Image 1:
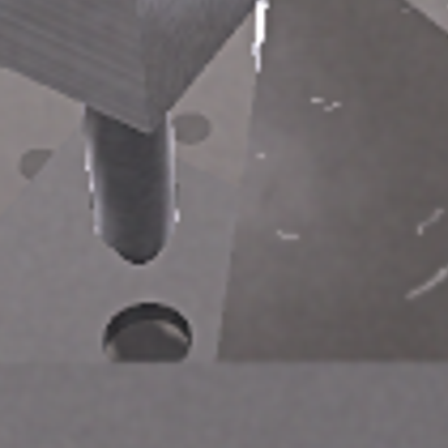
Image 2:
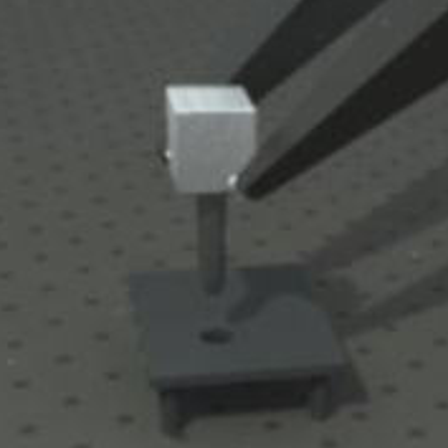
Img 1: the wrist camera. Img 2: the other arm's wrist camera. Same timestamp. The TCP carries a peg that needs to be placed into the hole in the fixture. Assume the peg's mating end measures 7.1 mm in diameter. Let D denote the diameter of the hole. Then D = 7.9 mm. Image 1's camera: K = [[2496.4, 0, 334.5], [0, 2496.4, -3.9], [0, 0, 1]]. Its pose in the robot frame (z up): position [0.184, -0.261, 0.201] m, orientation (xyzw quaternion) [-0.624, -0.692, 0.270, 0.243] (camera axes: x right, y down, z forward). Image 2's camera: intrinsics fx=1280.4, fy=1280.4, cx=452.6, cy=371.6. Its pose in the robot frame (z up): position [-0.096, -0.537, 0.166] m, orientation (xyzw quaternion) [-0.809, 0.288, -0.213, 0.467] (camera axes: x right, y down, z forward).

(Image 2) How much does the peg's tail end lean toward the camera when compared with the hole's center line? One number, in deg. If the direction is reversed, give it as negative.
0
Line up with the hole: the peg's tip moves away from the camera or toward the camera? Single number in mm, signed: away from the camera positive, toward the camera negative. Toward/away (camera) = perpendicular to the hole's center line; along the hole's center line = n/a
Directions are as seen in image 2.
1
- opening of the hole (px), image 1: (147, 339)
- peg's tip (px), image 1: (139, 248)
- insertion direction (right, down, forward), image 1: [0.00, 0.68, 0.74]
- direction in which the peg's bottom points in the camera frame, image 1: [0.00, 0.68, 0.74]
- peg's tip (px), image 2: (213, 293)
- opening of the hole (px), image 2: (216, 336)
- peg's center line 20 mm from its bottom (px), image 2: (212, 216)
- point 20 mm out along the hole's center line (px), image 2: (215, 262)
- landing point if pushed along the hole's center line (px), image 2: (213, 337)
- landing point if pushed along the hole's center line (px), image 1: (147, 331)
